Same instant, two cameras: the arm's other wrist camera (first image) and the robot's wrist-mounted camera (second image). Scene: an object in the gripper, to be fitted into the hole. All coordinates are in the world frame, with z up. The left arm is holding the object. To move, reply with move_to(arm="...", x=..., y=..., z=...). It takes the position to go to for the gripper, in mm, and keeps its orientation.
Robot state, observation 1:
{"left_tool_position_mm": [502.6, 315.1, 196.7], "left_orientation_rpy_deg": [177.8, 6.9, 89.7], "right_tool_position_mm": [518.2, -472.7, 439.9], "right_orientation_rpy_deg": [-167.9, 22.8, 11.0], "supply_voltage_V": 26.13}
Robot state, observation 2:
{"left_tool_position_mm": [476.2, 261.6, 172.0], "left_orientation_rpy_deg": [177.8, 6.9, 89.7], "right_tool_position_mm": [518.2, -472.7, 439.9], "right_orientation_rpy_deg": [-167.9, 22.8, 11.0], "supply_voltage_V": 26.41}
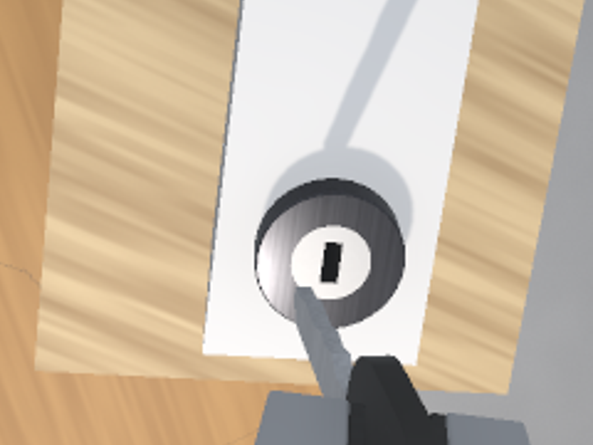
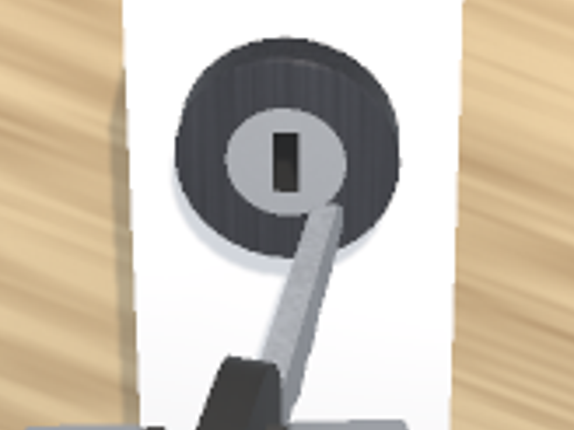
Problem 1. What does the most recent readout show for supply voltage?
26.41 V
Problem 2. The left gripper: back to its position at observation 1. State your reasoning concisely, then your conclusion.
Now at [476.2, 261.6, 172.0]
Move by [26.4, 53.5, 24.7]
x: 476.2 + 26.4 = 502.6
y: 261.6 + 53.5 = 315.1
z: 172.0 + 24.7 = 196.7
Final answer: move_to(arm="left", x=502.6, y=315.1, z=196.7)
